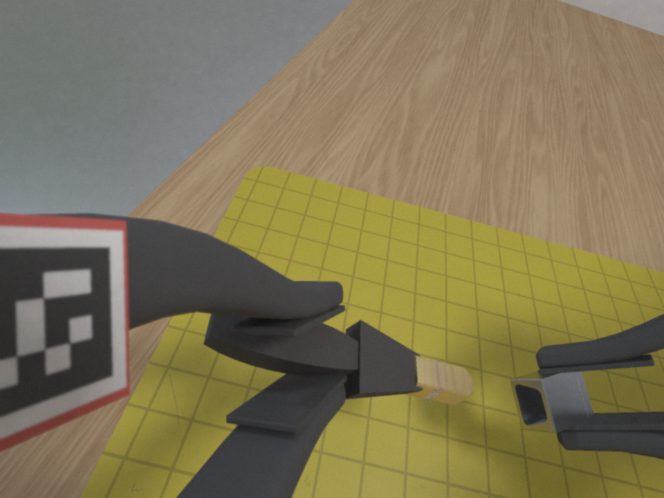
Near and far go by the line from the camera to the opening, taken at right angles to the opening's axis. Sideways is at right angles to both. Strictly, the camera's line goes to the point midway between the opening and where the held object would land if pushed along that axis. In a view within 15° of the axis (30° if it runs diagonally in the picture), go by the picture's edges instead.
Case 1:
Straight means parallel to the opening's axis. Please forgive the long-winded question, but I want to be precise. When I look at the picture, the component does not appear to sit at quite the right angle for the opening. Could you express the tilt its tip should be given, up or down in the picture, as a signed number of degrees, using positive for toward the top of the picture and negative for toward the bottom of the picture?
+20°
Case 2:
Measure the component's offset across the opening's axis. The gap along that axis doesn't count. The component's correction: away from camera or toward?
Toward the camera.
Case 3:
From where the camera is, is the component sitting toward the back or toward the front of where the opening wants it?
back
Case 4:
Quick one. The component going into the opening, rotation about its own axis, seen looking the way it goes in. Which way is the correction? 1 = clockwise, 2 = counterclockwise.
1
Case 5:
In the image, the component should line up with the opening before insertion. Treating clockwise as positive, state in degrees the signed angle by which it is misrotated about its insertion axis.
-12°
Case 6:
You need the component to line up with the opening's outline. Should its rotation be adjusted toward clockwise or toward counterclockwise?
It should be adjusted toward clockwise.
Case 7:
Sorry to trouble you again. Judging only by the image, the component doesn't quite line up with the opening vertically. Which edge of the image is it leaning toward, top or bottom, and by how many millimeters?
Top, 12 mm
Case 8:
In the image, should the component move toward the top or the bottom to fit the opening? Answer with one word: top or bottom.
bottom
